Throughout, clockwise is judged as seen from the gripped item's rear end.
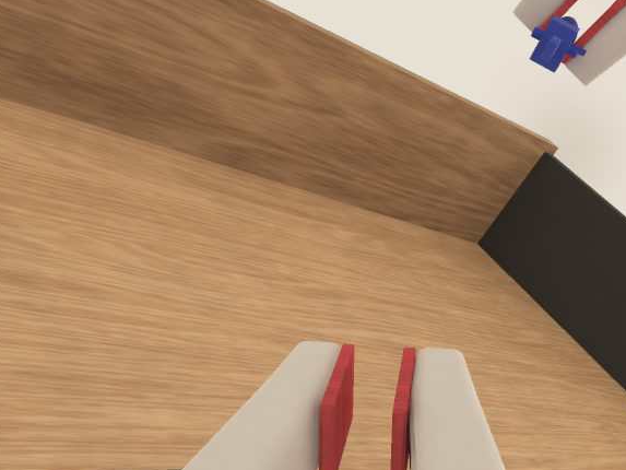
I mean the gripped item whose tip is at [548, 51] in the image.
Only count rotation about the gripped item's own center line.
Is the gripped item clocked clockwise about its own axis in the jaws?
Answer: yes
